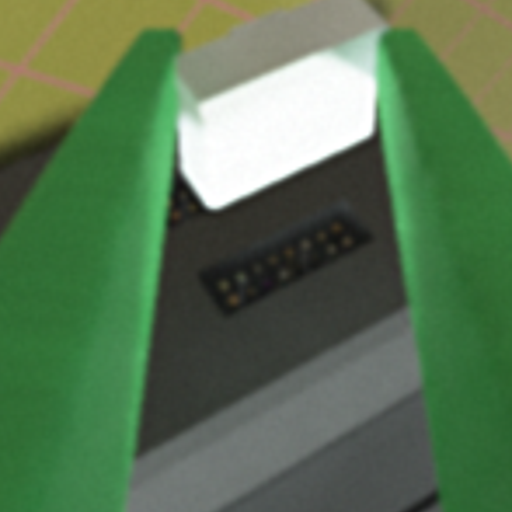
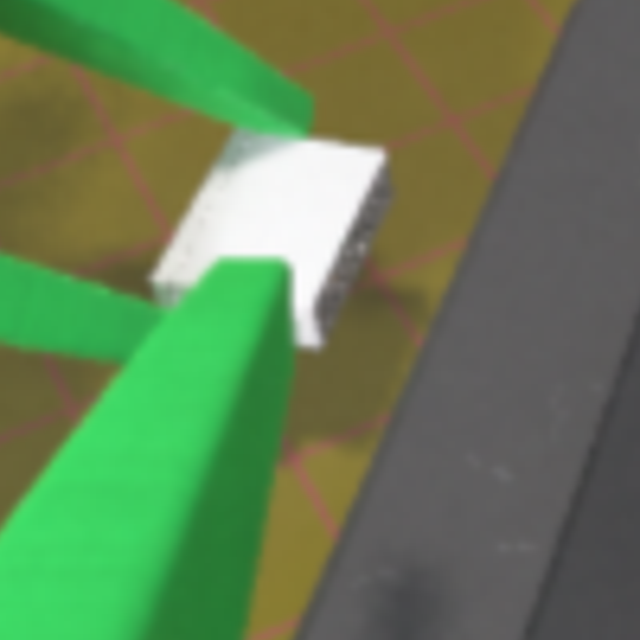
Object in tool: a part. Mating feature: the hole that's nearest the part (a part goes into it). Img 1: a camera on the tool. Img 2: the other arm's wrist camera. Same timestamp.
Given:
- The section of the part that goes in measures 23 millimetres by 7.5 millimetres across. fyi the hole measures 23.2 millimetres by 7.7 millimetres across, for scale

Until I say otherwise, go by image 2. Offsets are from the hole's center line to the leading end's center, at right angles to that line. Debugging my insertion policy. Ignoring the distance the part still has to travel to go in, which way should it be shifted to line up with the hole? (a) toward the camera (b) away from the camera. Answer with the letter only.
a
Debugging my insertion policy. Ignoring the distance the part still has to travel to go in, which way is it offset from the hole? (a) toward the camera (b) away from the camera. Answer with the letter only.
b
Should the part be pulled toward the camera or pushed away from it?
pulled
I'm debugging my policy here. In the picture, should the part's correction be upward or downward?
Upward
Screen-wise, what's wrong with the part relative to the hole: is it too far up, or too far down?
It's too far down on the screen.
